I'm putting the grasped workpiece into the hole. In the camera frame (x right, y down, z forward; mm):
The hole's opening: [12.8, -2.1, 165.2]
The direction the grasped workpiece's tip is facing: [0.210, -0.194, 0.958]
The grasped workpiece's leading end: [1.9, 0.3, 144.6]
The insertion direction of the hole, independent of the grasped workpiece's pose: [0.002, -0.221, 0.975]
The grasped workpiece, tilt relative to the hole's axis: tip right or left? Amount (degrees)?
right, 12.0°

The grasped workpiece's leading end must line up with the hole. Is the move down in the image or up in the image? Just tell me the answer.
down

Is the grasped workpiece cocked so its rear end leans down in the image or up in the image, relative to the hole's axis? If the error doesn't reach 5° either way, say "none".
none

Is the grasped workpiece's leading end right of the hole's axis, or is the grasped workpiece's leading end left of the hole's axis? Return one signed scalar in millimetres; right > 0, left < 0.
-10.9
